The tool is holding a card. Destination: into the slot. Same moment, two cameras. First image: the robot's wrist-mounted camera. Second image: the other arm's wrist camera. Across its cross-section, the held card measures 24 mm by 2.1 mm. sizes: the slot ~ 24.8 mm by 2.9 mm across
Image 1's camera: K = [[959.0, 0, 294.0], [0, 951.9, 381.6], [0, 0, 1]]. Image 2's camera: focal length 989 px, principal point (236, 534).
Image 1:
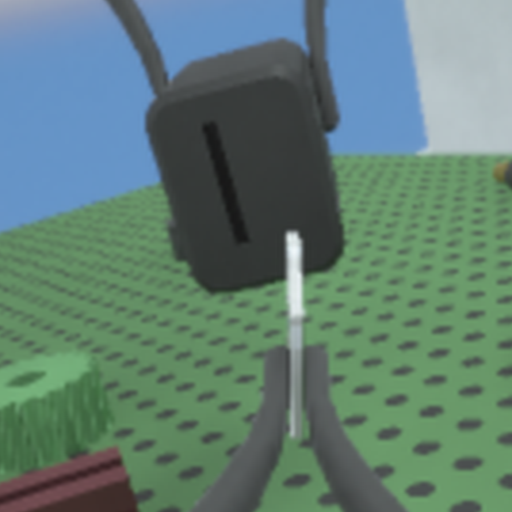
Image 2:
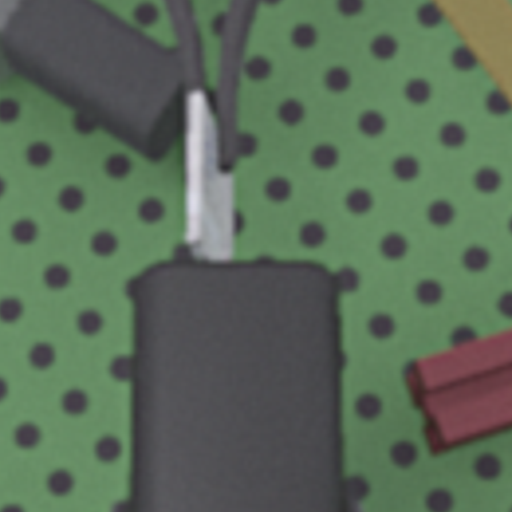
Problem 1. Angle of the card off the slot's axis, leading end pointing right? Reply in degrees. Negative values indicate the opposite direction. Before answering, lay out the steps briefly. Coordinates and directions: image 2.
Leading end at (210, 274)
30 mm back along its center line: (212, 142)
If it were straight, that would be at (211, 130)
The difference has a component of 0.6 px right
At about 5.03 px/mm, that's 0.6 / 5.03 = 0.1 mm
Its back end leans asin(0.1 / 30) = 0° that way
Answer: 0

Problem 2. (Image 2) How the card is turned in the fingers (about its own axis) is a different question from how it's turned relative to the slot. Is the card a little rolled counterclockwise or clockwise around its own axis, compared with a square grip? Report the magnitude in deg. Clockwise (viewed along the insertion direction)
0 degrees

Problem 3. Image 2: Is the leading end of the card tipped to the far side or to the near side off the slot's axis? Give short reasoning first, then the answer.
Leading end at (210, 274)
30 mm back along its center line: (212, 142)
If it were straight, that would be at (211, 130)
The difference has a component of 10.9 px to the far side
At about 2.76 px/mm, that's 10.9 / 2.76 = 3.9 mm
Its back end leans asin(3.9 / 30) = 7° that way, so its leading end points to the near side
Answer: near side

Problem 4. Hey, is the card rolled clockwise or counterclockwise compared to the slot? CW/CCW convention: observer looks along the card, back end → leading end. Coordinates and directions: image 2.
clockwise

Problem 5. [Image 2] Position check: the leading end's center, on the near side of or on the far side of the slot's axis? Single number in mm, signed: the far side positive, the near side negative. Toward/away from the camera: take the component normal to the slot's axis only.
+20.0

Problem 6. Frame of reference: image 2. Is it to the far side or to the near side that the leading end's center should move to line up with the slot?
near side

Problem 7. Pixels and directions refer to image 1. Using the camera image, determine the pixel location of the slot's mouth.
(226, 184)

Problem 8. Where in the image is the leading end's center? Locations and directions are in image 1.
(293, 290)

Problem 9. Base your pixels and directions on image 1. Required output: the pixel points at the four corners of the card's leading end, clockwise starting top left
(287, 233), (298, 233), (299, 344), (288, 344)

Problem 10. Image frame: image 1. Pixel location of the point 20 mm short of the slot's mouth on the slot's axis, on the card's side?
(217, 211)

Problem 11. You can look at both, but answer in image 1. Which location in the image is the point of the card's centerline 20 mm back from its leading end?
(295, 343)

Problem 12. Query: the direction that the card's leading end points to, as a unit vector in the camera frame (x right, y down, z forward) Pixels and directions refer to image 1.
[-0.02, -0.54, 0.84]

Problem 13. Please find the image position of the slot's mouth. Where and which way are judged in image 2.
(258, 303)

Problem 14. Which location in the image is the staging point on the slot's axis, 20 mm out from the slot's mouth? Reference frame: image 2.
(258, 193)

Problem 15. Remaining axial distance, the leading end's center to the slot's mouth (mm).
13.8 mm

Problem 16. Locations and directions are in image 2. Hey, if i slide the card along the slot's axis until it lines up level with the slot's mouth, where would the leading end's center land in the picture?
(210, 343)

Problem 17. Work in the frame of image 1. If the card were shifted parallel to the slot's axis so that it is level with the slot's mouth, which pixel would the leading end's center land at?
(294, 267)

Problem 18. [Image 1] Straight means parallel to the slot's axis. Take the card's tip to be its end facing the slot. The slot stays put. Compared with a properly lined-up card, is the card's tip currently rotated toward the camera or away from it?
The tip is rotated 7° toward the camera.

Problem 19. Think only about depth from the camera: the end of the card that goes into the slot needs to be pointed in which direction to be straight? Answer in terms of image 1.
Away from the camera
